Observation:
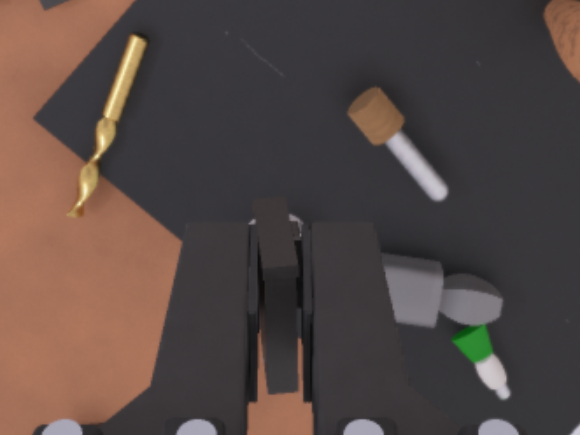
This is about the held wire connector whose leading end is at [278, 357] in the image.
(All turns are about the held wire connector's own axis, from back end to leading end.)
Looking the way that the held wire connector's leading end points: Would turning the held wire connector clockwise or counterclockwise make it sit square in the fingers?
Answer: Clockwise
